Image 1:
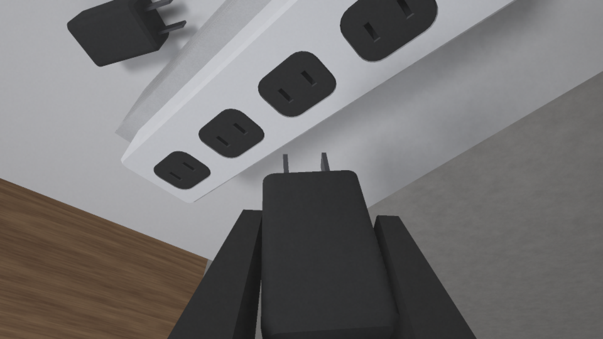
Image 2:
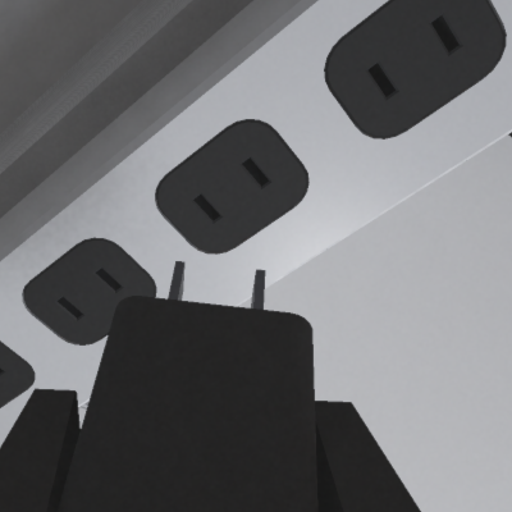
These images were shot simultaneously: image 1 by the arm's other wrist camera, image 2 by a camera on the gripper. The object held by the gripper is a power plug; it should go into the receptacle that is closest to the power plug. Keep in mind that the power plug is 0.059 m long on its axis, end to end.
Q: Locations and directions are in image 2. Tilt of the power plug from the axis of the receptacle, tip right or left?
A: right
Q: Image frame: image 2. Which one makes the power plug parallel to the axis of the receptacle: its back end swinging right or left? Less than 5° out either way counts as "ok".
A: right
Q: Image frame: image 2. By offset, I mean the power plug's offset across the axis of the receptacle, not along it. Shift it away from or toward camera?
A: Away
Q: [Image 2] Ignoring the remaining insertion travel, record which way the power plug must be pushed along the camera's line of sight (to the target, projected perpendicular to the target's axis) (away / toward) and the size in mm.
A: Away, 5 mm
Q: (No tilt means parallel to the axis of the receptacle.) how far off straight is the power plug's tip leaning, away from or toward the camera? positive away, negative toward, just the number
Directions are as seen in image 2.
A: -4°
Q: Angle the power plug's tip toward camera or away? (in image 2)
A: away
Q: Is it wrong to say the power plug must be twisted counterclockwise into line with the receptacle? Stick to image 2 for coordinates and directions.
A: No
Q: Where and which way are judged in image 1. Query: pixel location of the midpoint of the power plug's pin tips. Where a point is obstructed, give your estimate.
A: (304, 159)
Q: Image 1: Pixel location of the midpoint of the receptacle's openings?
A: (296, 87)
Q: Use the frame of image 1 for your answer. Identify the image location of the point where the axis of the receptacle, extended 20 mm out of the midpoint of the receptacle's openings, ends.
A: (292, 118)
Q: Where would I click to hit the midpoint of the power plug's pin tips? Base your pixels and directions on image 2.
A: (218, 279)
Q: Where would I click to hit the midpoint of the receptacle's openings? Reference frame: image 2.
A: (231, 191)
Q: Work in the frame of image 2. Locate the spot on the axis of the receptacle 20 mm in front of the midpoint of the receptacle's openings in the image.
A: (239, 241)
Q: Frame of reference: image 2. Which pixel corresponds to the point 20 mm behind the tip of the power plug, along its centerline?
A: (207, 370)
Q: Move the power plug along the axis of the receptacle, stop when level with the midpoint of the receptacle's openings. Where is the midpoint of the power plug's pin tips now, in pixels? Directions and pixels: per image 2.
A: (207, 175)
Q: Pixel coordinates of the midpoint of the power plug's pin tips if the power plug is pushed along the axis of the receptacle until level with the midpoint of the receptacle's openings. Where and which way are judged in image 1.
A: (309, 95)
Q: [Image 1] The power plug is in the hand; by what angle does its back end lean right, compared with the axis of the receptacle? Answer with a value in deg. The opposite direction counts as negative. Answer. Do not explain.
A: +7
